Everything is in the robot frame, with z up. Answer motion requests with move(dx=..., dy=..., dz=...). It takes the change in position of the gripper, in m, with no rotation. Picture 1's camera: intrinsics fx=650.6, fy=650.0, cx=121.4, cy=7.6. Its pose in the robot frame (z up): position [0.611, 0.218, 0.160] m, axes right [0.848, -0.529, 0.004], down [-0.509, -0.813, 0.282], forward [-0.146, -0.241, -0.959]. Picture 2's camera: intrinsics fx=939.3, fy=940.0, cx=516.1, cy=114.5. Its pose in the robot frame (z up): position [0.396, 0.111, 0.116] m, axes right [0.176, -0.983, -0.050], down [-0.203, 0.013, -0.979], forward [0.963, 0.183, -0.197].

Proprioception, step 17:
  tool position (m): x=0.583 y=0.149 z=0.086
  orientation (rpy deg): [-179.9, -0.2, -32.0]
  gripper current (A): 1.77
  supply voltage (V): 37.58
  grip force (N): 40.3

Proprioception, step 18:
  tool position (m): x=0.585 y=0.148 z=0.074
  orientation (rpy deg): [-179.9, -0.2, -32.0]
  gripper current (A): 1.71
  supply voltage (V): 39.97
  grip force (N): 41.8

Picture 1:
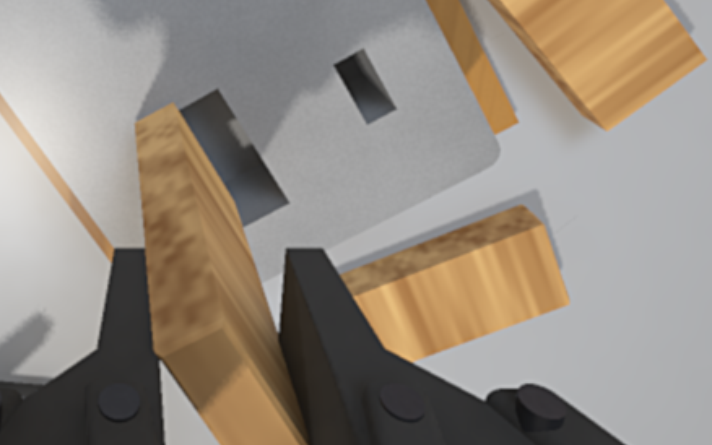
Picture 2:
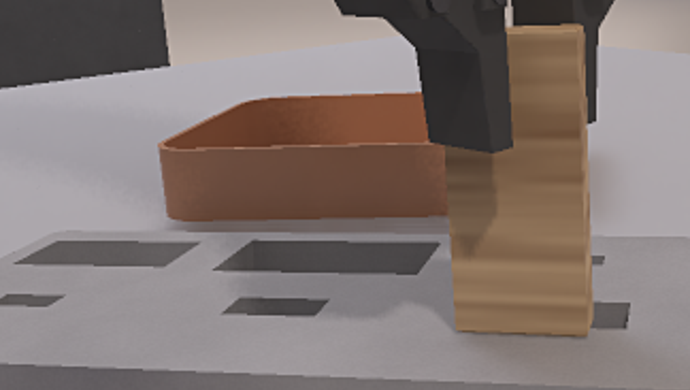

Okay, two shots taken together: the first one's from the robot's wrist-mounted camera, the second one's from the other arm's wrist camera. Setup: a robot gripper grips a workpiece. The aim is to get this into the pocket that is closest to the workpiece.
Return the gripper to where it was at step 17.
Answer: move(dx=-0.002, dy=0.001, dz=0.012)

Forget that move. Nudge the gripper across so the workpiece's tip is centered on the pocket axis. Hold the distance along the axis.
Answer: move(dx=0.008, dy=-0.005, dz=0.000)
